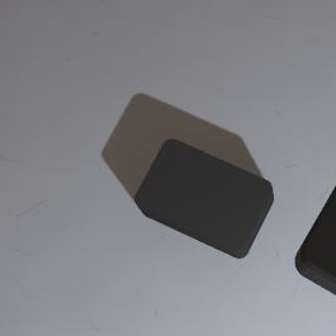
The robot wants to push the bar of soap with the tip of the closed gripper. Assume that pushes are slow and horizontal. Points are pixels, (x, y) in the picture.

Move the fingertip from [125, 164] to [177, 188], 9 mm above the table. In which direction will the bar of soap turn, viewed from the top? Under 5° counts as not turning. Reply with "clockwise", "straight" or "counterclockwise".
straight
